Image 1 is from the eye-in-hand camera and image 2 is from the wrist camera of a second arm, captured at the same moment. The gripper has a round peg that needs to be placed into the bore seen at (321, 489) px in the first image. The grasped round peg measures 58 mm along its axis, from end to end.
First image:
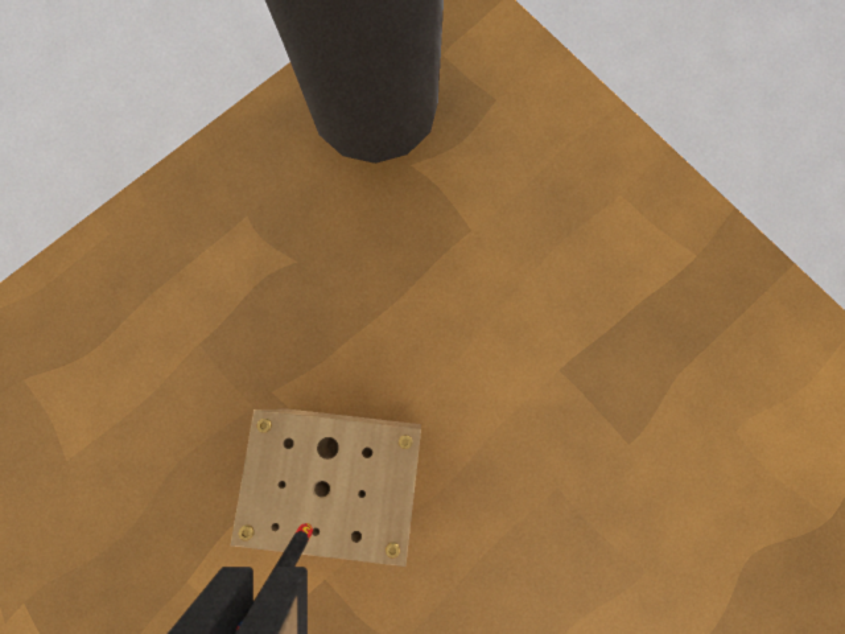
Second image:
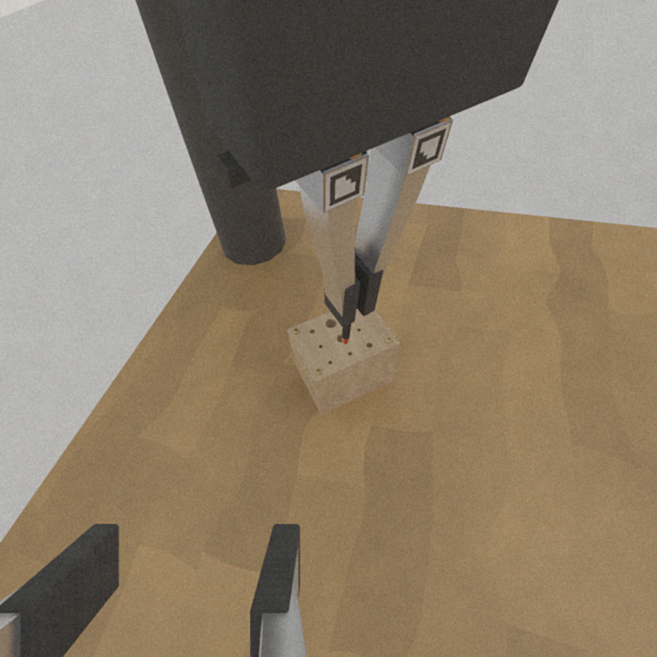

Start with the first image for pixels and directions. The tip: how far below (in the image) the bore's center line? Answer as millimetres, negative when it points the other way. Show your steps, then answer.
Tip at [307, 527], bore at [321, 489]
Gap along the axis ≈ 9.9 mm
Pushed straight in, it lands at [313, 520]
Its miss has a component of 31.5 px toward the bottom of the picture
Scale that way ≈ 2.79 px/mm
Offset = 31.5 / 2.79 = 11.3 mm
=> 11.3
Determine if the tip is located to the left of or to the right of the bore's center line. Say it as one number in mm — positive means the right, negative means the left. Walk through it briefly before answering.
Tip at [307, 527], bore at [321, 489]
Gap along the axis ≈ 9.9 mm
Pushed straight in, it lands at [313, 520]
Its miss has a component of 7.3 px to the left
Scale that way ≈ 2.66 px/mm
Offset = 7.3 / 2.66 = 2.7 mm
=> -2.7
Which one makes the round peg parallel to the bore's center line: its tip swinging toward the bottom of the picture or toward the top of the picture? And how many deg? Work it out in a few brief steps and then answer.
Tip at [307, 527]
20 mm back along its center line: [291, 554]
If it were straight, that would be at [292, 542]
The difference has a component of 11.9 px toward the bottom of the picture
At about 3.41 px/mm, that's 11.9 / 3.41 = 3.5 mm
Its tail end leans asin(3.5 / 20) = 10° that way, so its tip points toward the top of the picture
=> down, 10°
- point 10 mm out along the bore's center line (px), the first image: [316, 494]
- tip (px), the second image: [345, 342]
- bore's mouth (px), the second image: [340, 338]
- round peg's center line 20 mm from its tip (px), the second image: [346, 327]
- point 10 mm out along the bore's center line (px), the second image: [339, 329]
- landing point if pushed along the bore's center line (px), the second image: [345, 350]
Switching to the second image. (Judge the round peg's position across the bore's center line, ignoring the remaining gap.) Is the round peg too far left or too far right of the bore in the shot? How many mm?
Right, 3.2 mm
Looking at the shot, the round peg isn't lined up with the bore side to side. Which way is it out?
Right
